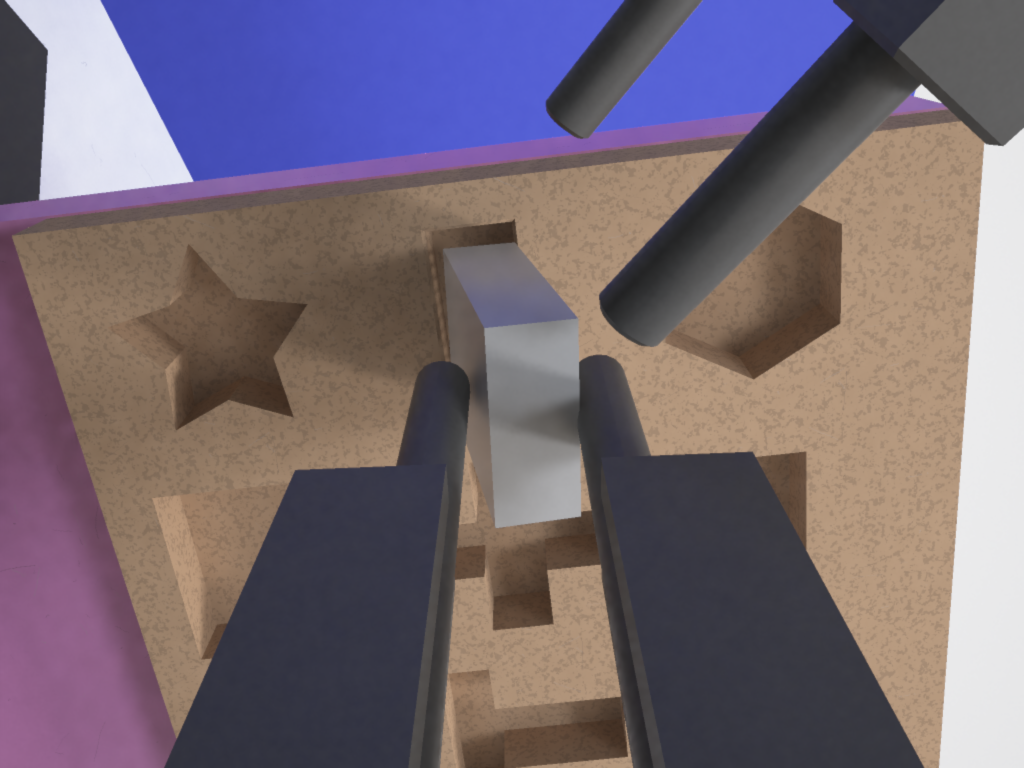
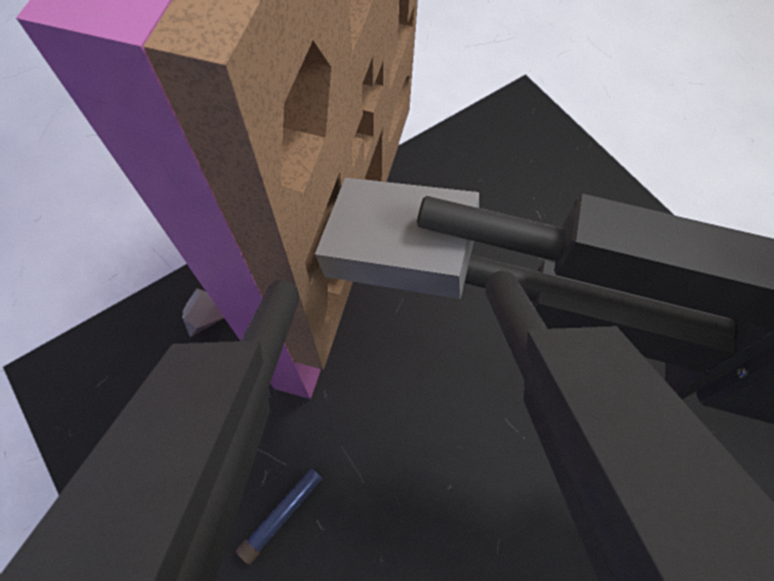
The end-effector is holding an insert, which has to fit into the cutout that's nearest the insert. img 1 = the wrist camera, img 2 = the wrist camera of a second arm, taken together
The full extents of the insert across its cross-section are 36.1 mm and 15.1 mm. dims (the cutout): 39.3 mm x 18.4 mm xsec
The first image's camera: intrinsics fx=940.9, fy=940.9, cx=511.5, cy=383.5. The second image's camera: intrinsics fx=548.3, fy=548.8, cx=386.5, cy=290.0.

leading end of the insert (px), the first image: (483, 328)
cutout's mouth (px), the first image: (480, 316)
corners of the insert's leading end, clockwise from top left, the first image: (442, 248), (514, 242), (521, 401), (454, 409)
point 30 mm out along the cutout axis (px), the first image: (476, 366)
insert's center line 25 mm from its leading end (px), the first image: (505, 369)
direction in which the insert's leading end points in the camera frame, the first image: [-0.19, -0.37, 0.91]
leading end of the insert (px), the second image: (335, 226)
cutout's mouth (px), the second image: (325, 228)
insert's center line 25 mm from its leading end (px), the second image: (398, 235)
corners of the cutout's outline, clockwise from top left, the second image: (339, 173), (342, 200), (311, 284), (305, 262)
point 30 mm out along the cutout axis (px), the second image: (401, 248)
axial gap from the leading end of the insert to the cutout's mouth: 3 mm
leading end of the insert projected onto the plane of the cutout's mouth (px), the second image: (326, 224)
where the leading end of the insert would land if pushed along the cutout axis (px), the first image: (483, 322)
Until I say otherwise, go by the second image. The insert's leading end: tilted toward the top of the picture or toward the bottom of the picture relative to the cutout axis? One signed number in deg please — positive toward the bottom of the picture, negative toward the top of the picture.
6
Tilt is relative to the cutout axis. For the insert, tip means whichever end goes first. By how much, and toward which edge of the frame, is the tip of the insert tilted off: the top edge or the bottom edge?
6° toward the bottom edge
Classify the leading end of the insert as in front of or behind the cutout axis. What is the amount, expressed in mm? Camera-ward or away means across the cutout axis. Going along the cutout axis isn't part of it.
0 mm
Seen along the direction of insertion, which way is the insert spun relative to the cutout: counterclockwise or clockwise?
It's spun clockwise.
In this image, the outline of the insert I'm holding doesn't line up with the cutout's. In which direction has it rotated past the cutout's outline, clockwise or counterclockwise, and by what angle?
Clockwise, 4°.
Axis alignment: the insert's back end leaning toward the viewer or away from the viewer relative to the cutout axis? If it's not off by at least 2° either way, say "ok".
toward
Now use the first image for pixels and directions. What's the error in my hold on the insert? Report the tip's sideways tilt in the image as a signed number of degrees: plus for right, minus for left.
-11°
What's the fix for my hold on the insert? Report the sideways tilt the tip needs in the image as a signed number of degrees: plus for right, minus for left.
11°
